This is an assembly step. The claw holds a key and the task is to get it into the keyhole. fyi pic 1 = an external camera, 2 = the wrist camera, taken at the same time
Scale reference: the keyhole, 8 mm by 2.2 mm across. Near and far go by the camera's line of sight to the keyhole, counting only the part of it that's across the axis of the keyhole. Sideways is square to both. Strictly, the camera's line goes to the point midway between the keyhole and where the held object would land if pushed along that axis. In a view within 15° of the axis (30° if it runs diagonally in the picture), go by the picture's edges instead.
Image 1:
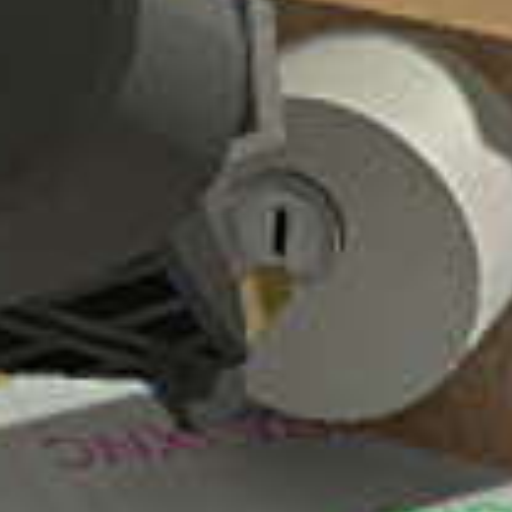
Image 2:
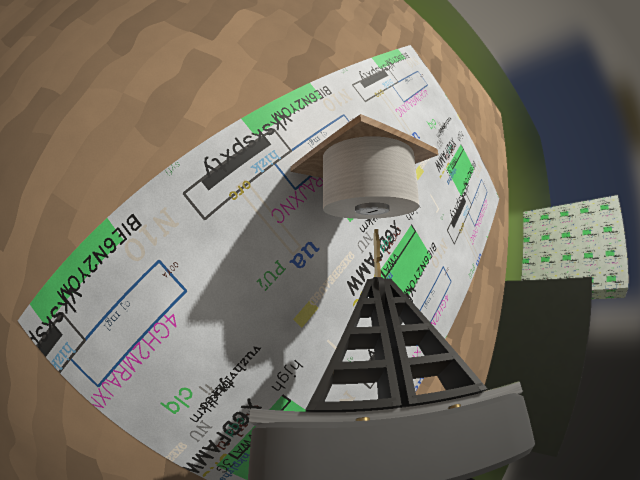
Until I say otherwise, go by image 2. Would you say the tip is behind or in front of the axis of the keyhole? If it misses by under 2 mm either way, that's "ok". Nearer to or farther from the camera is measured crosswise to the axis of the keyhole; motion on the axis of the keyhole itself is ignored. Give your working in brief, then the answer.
Image 2: tip at (376,229), keyhole at (372,211)
Image 1: tip at (282,269), keyhole at (280,231)
Let g be the gap along the axis, d the offset away from image 2's camera, and s the offset to the right in image 2
s ≈ 1.7 mm
In image 2 it looks 9.8 mm out along the axis: 0.98 g + 0.22 d = 9.8
In image 1 it looks 4.1 mm across the axis (right is positive): 0.98 d + 0.21 s = 4.1
Solving: g = 9.1 mm, d = 3.8 mm
=> Behind
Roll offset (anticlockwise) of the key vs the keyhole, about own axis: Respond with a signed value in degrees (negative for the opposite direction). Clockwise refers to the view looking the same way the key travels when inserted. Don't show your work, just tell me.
+31
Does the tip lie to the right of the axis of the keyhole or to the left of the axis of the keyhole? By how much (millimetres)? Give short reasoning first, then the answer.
Tip at (376,229), keyhole at (372,211)
Gap along the axis ≈ 9.2 mm
Pushed straight in, it lands at (375,212)
Its miss has a component of 3.0 px to the right
Scale that way ≈ 1.81 px/mm
Offset = 3.0 / 1.81 = 1.7 mm
=> 1.7 mm right
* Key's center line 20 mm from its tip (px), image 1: (233,317)
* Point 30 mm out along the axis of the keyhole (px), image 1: (207,305)
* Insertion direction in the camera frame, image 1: [0.55, -0.33, 0.77]
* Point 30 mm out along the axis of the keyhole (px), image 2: (374,267)
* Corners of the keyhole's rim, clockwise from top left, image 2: (366,212), (376,209), (378,210), (369,213)
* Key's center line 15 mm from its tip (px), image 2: (377,256)
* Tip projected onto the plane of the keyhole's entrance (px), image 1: (303,246)
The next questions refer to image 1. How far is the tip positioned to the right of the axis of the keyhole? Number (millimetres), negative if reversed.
+4.1
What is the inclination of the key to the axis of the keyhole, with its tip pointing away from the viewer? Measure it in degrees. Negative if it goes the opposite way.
+1
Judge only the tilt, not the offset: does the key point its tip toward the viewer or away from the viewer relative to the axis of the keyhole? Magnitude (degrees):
1° away
